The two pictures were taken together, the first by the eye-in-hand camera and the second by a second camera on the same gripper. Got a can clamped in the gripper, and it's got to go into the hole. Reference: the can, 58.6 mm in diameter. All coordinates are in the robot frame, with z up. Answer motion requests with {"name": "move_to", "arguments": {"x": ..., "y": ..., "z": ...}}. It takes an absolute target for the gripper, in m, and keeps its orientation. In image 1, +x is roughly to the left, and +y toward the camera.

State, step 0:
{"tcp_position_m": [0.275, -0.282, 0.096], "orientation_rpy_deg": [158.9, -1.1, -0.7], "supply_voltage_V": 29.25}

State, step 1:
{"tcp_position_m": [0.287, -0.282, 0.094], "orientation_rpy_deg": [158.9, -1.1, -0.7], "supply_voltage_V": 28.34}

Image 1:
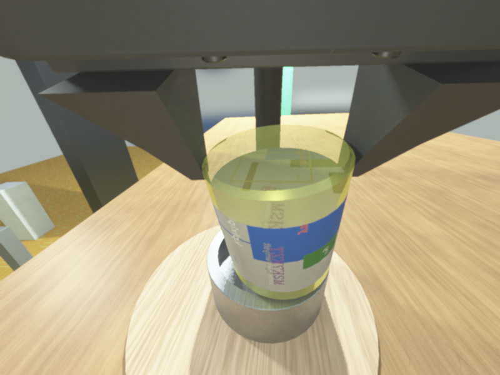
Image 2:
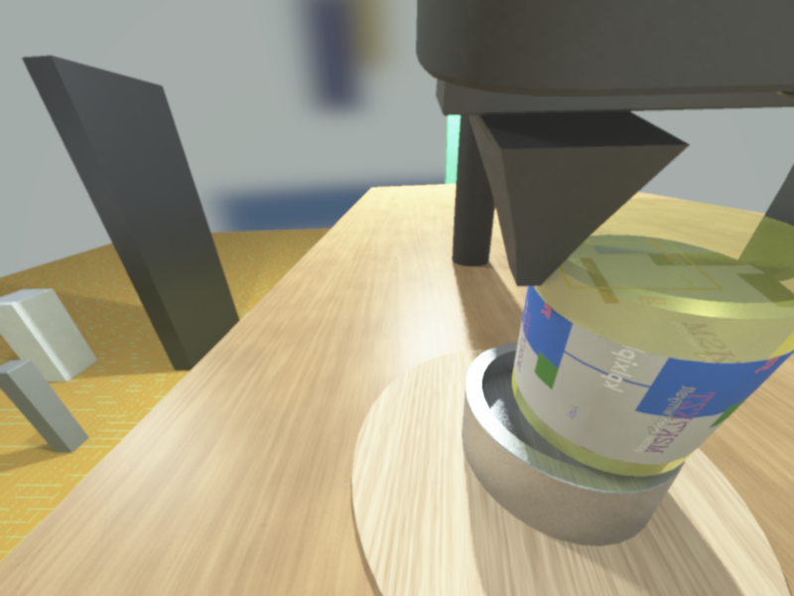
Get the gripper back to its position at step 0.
{"name": "move_to", "arguments": {"x": 0.275, "y": -0.282, "z": 0.096}}

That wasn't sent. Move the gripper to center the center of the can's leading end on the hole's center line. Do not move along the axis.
{"name": "move_to", "arguments": {"x": 0.294, "y": -0.289, "z": 0.094}}

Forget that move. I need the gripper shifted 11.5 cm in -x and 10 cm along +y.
{"name": "move_to", "arguments": {"x": 0.172, "y": -0.182, "z": 0.094}}

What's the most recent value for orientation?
[158.9, -1.1, -0.7]
